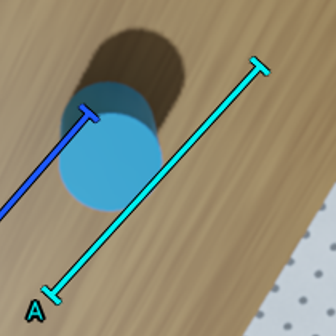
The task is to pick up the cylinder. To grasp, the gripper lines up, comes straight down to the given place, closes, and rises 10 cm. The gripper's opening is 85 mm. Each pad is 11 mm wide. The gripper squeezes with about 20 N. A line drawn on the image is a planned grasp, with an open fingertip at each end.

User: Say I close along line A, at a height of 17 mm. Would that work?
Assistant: No
